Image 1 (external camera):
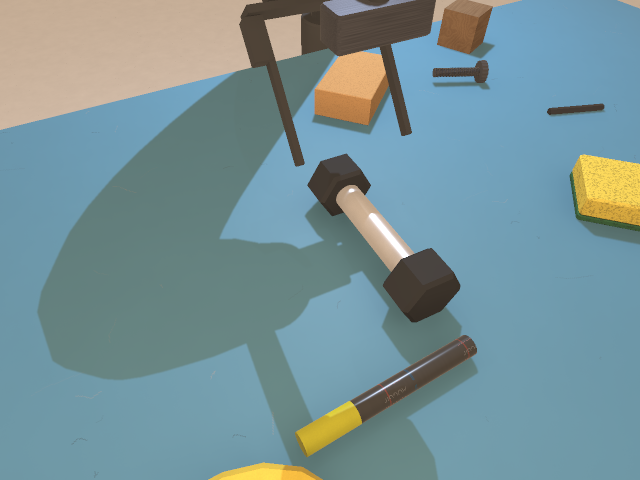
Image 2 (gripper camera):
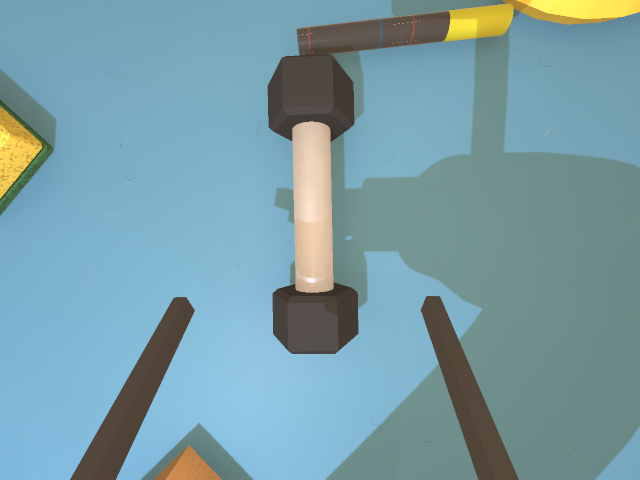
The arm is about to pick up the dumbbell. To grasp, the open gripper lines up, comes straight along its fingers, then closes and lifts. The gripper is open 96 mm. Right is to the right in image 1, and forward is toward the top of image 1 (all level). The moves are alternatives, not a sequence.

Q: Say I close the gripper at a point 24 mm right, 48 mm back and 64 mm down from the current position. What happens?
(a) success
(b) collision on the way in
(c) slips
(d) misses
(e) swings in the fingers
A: a

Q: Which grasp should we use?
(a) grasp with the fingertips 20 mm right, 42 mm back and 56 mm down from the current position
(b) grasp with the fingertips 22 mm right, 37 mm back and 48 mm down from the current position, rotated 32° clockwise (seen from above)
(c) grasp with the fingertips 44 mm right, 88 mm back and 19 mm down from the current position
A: (a)

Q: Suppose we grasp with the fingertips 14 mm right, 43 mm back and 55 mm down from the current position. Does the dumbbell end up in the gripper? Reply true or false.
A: true

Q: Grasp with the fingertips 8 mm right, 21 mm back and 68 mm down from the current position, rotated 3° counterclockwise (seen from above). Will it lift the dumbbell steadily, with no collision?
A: Yes

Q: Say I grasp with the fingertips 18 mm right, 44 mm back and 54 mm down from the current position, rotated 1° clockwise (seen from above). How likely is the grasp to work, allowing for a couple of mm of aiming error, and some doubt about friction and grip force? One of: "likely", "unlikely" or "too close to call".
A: likely

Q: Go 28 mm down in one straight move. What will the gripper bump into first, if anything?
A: Nothing

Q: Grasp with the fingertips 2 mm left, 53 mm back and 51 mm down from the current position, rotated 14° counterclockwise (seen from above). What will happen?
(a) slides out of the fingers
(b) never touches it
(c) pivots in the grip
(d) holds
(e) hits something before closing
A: d

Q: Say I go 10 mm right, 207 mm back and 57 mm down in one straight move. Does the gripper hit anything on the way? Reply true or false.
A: true

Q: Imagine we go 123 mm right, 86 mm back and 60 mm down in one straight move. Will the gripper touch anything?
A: Yes
